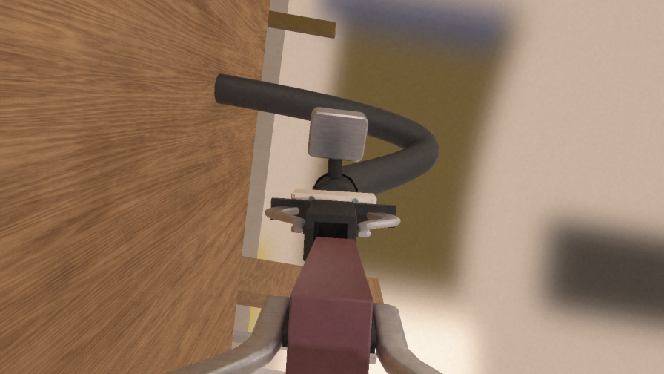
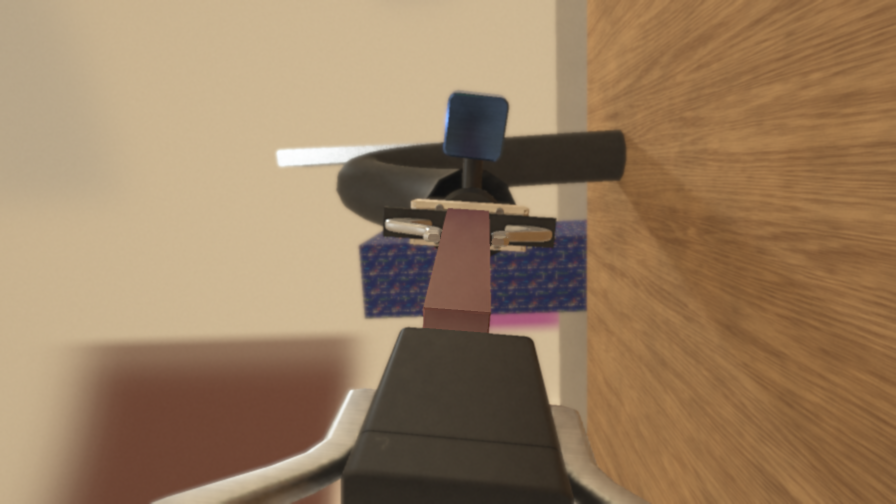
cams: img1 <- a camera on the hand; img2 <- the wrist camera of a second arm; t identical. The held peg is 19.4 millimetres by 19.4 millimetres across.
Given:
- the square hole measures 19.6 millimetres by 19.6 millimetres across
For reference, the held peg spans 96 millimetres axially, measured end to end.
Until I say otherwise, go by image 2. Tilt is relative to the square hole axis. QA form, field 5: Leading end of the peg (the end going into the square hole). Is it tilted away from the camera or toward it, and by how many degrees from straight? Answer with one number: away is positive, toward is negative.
8°
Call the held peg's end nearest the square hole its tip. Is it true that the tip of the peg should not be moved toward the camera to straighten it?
No
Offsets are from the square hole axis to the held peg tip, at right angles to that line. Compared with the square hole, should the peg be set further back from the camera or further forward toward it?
Further forward
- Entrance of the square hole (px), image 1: [329, 239]
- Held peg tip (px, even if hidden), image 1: [334, 256]
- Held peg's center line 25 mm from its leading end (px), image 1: [333, 268]
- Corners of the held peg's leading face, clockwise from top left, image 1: [317, 237], [353, 240], [351, 276], [315, 273]
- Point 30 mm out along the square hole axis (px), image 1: [327, 256]
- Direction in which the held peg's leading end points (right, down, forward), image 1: [0.02, -0.01, 1.00]
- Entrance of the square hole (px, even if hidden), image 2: [462, 390]
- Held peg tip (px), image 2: [455, 339]
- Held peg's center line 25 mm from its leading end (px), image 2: [459, 298]
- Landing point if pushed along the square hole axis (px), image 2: [448, 392]
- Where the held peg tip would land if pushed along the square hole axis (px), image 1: [335, 241]
